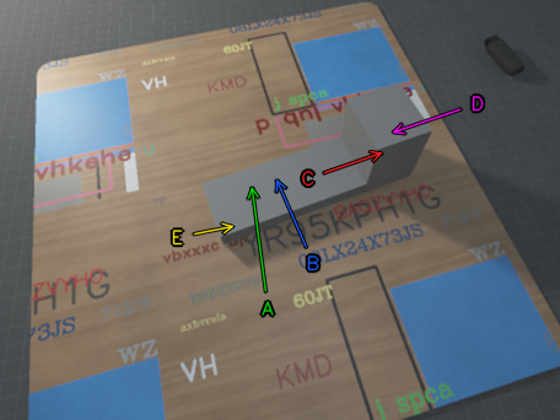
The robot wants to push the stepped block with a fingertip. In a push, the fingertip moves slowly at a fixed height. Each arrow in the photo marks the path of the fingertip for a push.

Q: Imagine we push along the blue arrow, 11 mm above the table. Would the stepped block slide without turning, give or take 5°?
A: No

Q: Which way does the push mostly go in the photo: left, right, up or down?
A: up
